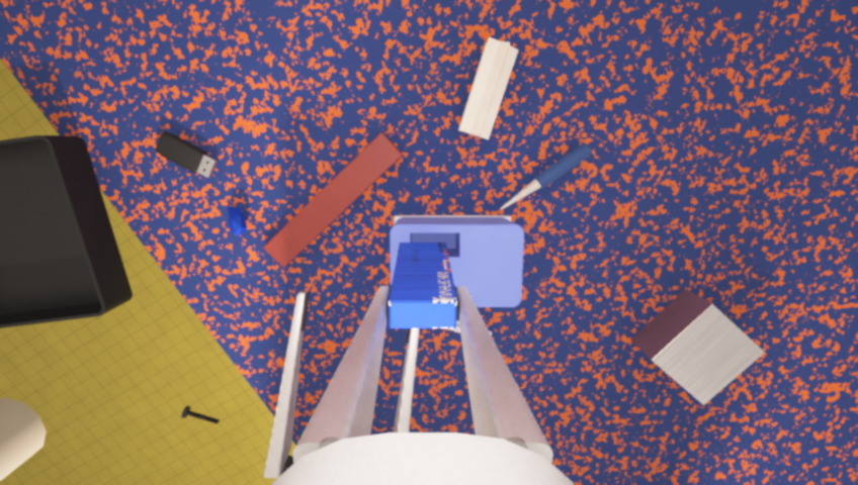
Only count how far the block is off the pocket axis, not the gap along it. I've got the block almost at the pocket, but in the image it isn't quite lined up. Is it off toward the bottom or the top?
bottom
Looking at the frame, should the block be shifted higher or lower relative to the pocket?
Higher
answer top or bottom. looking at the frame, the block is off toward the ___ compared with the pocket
bottom
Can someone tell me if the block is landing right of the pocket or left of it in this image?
It's landing left of it.
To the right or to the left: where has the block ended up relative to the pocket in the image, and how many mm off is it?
To the left, 7.7 mm
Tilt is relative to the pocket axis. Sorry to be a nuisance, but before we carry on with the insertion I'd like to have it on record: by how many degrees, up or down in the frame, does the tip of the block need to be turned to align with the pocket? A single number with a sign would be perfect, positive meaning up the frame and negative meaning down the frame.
-7°
